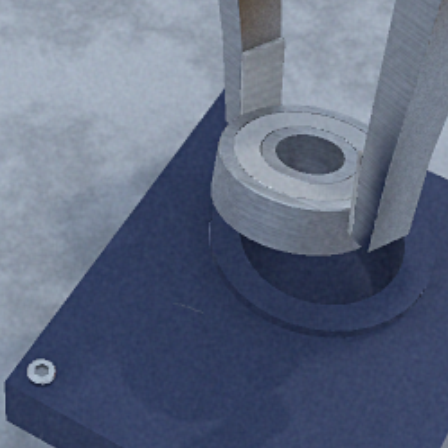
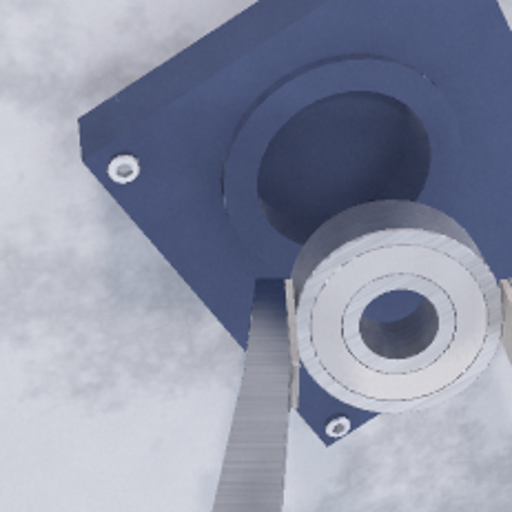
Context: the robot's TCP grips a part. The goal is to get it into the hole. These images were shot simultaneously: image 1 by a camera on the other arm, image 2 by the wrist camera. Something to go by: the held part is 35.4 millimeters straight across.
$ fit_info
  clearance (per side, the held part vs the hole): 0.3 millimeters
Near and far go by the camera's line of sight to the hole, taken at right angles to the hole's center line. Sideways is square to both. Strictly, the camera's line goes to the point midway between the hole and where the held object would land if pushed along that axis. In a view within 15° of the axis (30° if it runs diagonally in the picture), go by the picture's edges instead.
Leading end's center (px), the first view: (299, 199)
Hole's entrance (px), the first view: (322, 236)
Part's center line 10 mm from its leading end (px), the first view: (309, 157)
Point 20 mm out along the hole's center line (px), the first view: (343, 177)
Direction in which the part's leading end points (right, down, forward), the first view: [-0.06, 0.69, 0.72]
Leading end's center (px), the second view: (387, 289)
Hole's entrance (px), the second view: (345, 172)
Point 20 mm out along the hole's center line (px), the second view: (384, 233)
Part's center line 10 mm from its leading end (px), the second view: (398, 322)
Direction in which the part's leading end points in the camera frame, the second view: [-0.01, -0.26, 0.97]
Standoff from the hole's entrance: 20.8 mm
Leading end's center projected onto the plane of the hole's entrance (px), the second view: (348, 222)
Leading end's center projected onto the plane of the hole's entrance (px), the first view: (279, 260)

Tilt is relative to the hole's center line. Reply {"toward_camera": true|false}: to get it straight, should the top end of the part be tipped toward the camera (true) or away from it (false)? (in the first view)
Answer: {"toward_camera": true}

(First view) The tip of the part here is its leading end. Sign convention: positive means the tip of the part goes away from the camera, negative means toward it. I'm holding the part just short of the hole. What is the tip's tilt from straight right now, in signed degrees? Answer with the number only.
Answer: -14

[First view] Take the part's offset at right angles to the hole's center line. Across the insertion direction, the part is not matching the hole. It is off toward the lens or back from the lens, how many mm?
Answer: Toward the lens, 9.6 mm.

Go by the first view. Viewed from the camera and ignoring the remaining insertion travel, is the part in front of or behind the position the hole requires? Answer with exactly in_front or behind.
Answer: in_front
